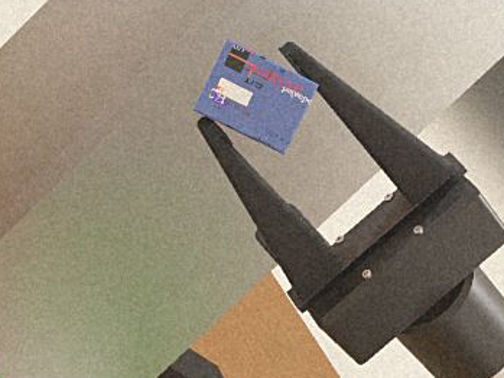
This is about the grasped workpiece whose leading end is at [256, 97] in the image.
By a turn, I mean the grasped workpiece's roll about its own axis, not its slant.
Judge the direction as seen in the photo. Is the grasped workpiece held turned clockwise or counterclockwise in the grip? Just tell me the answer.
Counterclockwise
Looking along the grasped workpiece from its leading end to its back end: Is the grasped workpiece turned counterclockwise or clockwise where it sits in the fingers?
Counterclockwise
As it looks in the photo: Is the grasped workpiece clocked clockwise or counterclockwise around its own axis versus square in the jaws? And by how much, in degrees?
Counterclockwise, 23°
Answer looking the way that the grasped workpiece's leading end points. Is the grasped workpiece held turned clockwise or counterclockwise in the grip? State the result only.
Clockwise
